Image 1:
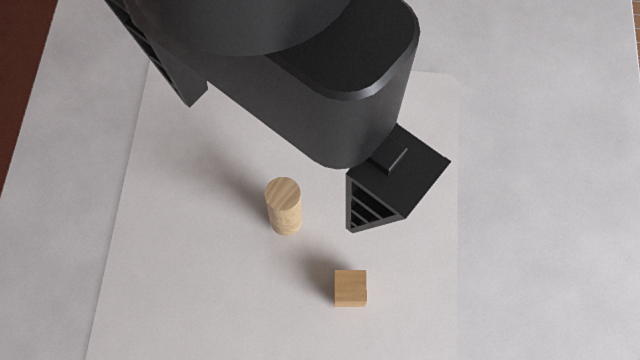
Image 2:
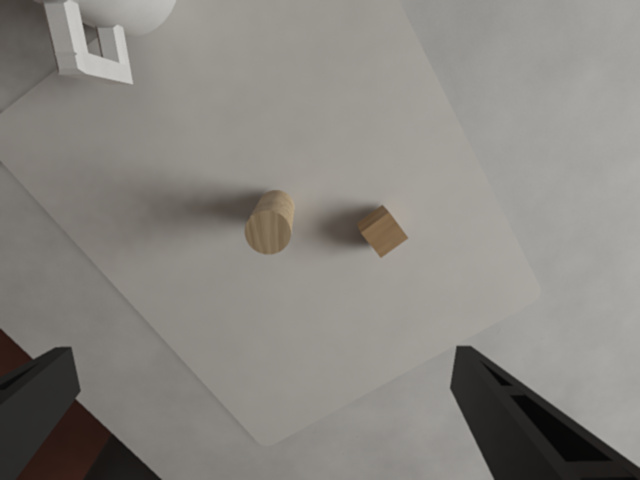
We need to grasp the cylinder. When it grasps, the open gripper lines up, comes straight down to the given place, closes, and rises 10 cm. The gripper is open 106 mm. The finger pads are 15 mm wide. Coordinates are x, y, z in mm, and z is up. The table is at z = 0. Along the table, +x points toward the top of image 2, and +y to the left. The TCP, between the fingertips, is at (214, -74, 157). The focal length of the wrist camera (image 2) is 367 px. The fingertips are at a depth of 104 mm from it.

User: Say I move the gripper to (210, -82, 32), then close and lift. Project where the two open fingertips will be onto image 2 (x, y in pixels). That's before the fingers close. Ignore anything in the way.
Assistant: (212, 243) and (386, 244)

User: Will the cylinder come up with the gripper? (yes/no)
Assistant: no

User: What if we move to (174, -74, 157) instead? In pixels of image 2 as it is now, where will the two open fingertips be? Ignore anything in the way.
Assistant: (102, 479) and (439, 472)
